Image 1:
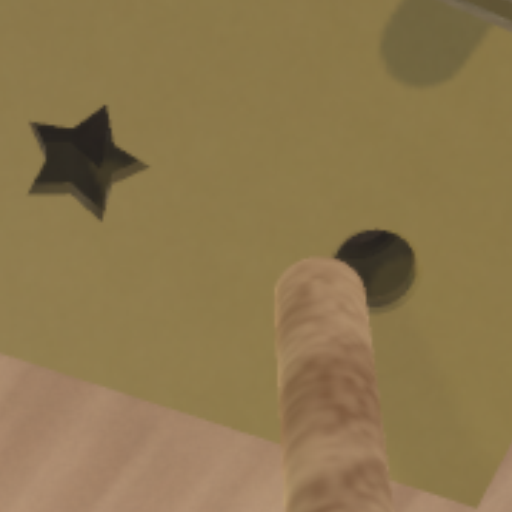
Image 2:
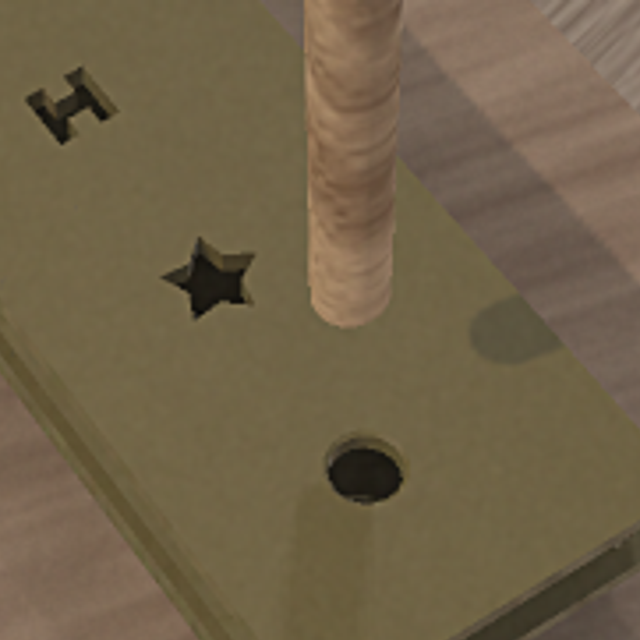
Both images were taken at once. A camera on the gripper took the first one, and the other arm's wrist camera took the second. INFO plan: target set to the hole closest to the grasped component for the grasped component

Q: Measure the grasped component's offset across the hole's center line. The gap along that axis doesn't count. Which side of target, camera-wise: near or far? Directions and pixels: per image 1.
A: Near.
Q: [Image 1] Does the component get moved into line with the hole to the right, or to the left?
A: right
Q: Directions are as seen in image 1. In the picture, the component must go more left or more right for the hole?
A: More right
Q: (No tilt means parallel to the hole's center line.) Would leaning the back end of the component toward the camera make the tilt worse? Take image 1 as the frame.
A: No
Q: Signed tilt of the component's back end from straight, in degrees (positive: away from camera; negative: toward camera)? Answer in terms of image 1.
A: +2°
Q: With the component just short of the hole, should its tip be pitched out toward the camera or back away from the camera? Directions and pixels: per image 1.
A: Back away from the camera
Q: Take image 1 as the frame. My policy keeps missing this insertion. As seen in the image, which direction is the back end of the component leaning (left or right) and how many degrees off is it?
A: Left, 4 degrees
